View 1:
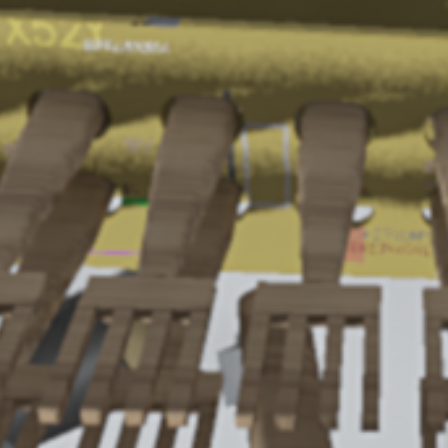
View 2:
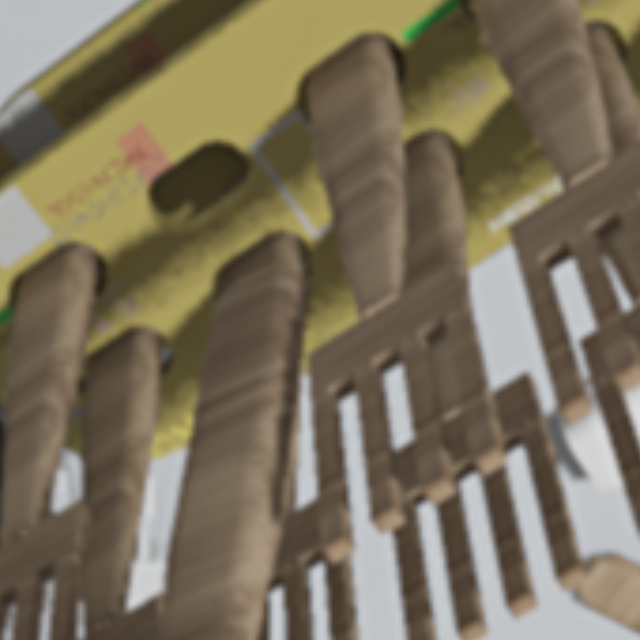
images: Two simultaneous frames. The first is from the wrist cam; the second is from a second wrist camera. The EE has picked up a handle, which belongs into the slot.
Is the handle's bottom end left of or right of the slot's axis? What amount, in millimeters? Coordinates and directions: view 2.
right, 8.2 mm

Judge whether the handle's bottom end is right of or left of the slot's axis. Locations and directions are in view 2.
right

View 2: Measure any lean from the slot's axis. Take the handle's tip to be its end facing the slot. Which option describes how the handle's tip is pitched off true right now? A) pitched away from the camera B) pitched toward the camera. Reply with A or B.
B

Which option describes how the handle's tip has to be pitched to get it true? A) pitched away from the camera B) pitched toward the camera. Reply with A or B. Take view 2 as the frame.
A

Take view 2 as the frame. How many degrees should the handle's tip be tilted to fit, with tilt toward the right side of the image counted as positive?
-6°

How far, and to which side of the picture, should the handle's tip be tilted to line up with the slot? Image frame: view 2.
6° to the left

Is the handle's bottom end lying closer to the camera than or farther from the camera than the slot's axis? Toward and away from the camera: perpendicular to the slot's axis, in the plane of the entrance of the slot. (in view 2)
closer

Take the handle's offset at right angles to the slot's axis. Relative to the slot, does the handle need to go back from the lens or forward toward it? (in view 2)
Back from the lens, 5.0 mm.
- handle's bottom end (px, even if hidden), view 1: (271, 296)
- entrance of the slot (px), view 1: (335, 205)
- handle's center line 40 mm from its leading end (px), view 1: (287, 418)
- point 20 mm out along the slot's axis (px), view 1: (331, 250)
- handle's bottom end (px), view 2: (264, 282)
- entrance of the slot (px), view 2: (198, 187)
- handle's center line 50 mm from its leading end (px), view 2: (223, 539)
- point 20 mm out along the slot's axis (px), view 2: (197, 250)
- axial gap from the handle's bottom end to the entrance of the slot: 39.9 mm
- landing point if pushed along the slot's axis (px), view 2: (258, 150)
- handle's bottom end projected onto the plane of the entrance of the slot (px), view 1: (285, 201)
